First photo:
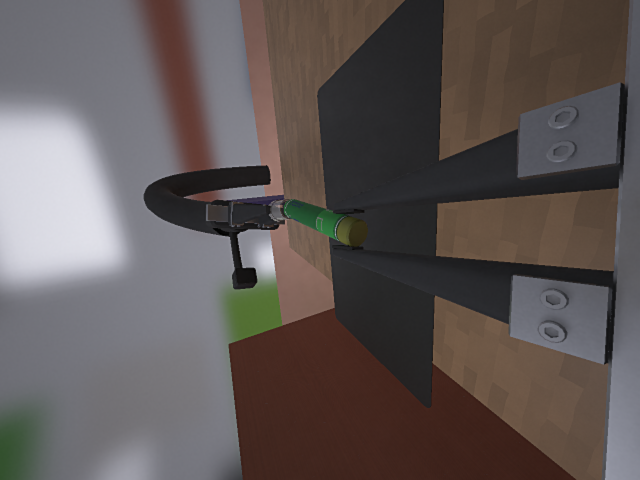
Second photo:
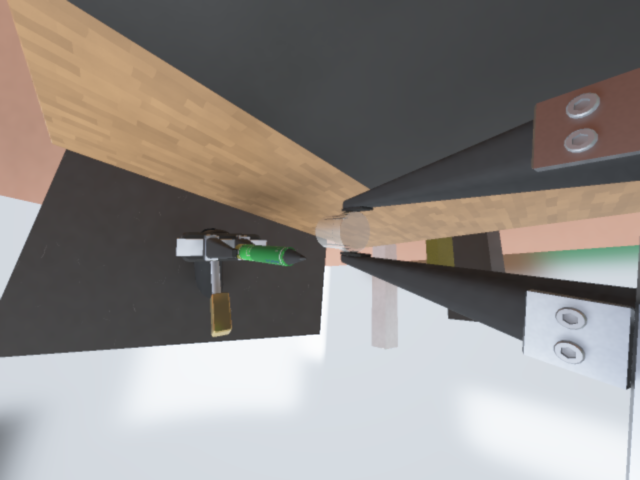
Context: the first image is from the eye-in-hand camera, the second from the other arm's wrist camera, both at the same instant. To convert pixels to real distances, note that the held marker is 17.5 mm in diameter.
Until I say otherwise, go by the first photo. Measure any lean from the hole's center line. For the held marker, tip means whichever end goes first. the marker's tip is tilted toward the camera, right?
no

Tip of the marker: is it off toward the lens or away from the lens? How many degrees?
Away from the lens, 5°

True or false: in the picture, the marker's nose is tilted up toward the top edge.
True

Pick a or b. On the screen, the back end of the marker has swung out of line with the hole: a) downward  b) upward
a

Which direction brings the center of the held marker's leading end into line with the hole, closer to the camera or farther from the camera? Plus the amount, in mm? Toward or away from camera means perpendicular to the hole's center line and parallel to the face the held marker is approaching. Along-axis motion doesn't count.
22 mm farther

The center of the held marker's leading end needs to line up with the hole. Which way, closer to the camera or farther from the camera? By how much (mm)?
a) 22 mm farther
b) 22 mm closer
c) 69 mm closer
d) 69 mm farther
a

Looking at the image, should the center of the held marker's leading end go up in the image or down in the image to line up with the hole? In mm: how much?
5 mm down

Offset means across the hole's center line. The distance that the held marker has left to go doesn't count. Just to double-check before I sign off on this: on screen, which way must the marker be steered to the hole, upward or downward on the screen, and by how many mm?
Downward, 5 mm
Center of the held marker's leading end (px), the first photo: x=282, y=204
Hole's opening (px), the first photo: x=288, y=209
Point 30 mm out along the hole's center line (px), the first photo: x=302, y=206
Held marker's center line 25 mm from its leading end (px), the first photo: x=294, y=209
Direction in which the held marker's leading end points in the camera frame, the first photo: [-0.55, -0.29, 0.78]
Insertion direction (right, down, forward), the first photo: [-0.59, -0.04, 0.81]
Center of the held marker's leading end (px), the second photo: x=306, y=258
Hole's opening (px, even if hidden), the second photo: x=328, y=231
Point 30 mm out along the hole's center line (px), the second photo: x=307, y=231
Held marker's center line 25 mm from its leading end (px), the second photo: x=286, y=256
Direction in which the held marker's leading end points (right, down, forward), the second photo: [0.75, 0.02, -0.66]
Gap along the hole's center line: 30 mm
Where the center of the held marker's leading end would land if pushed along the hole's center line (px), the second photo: x=327, y=262
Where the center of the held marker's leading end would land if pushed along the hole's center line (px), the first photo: x=270, y=207

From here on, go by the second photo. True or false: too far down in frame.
True

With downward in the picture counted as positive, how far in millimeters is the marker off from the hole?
+23 mm
